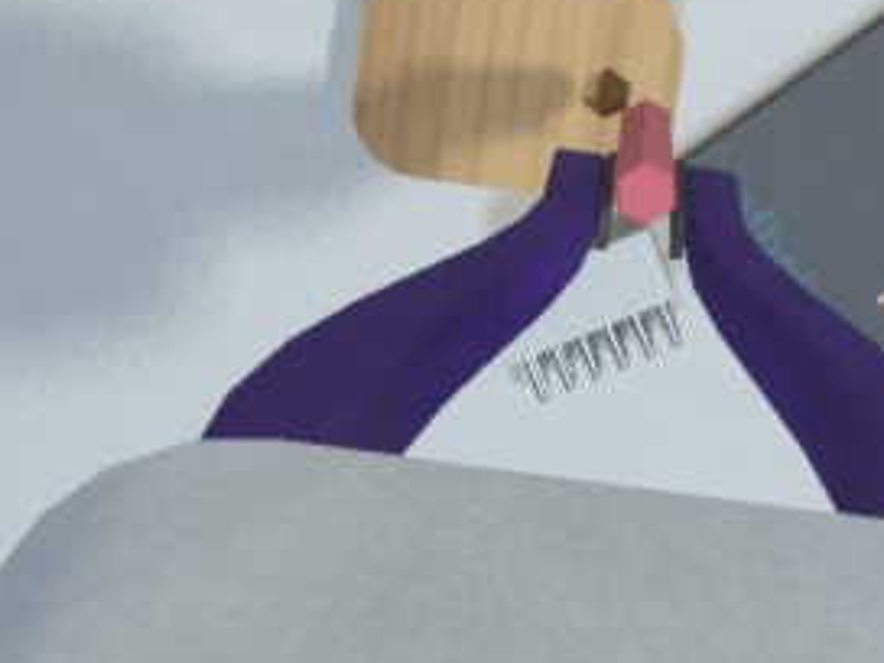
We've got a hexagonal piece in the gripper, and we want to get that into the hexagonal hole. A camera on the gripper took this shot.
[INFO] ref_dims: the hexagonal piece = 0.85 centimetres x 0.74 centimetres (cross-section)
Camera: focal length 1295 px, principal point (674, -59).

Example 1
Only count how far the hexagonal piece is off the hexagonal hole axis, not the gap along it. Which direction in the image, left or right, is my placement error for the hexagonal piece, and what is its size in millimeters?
Right, 6.1 mm
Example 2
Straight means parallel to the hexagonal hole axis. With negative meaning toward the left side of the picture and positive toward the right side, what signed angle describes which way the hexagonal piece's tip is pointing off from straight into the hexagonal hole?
+2°
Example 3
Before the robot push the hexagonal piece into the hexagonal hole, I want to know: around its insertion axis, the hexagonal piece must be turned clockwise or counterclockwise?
Clockwise
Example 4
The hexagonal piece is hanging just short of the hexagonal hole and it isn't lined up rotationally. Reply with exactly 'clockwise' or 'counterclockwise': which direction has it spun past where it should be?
counterclockwise
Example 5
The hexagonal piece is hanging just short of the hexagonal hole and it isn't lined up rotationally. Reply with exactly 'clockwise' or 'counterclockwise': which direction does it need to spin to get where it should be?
clockwise
